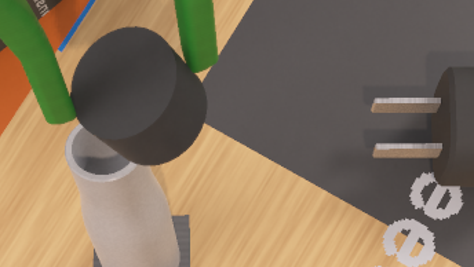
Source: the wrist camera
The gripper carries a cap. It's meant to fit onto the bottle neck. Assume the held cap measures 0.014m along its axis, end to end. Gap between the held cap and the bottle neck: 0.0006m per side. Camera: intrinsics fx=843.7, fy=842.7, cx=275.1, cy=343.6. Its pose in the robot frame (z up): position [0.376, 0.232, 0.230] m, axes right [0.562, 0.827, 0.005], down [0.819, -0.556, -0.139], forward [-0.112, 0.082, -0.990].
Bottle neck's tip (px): (104, 146)
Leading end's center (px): (157, 113)
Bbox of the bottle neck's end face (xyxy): [64, 113, 143, 181]
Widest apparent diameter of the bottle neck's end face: 80 px
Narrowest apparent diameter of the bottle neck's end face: 67 px
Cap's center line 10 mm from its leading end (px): (132, 92)
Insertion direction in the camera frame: [0.00, 0.36, 0.93]
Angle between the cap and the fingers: 22°
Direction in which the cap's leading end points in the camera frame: [0.32, 0.15, 0.94]
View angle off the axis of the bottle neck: 36°
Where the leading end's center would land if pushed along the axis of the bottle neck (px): (167, 160)

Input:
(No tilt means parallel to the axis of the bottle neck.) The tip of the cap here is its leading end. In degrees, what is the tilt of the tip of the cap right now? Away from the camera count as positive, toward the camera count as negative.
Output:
+6°

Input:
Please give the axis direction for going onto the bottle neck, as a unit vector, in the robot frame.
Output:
[0.19, -0.12, -0.97]

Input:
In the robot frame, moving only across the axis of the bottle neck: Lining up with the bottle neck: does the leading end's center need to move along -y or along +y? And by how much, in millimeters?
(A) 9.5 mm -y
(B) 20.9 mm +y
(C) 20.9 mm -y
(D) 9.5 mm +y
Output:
A

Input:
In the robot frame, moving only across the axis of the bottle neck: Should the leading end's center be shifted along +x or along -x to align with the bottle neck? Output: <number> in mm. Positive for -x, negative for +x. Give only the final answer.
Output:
10.7

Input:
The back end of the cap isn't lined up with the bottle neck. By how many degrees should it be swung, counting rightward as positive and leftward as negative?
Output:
+21°

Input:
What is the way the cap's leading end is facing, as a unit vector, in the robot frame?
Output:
[0.20, 0.26, -0.95]

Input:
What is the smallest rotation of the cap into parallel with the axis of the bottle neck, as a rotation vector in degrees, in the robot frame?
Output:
[-21, 1, -4]

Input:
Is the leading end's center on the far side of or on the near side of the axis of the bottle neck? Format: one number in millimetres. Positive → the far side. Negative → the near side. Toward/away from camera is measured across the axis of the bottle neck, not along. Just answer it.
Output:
-7.4
